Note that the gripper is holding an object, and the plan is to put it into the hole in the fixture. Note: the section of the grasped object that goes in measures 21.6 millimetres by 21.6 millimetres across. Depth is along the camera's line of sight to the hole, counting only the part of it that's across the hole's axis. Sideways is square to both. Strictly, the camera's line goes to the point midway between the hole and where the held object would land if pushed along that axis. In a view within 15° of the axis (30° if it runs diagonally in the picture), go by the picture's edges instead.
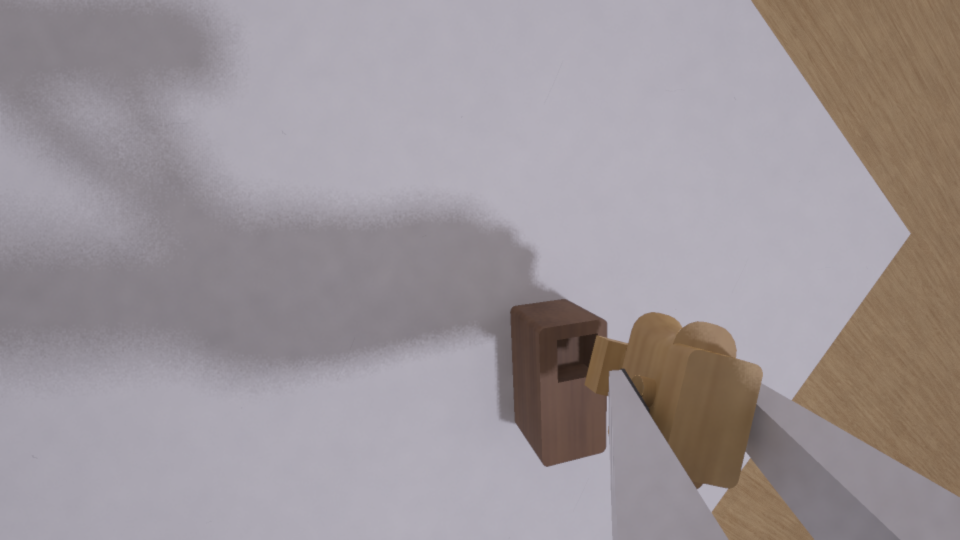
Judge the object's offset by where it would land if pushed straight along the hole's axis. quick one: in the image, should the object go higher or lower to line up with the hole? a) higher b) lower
b
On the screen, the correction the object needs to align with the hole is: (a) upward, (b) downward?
(b) downward
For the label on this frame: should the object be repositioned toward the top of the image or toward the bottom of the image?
Bottom
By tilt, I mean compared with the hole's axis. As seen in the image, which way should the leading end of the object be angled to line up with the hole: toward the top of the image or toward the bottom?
top
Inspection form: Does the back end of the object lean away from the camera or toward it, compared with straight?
The back end leans 14.0° toward the camera.
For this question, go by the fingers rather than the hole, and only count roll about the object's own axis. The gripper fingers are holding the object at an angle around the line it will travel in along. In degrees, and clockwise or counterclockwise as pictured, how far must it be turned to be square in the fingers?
19.0 degrees, counterclockwise
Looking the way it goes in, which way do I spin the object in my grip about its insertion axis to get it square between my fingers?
Counterclockwise
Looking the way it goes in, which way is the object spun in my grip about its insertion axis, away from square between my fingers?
Clockwise
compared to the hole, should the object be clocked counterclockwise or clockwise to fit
counterclockwise
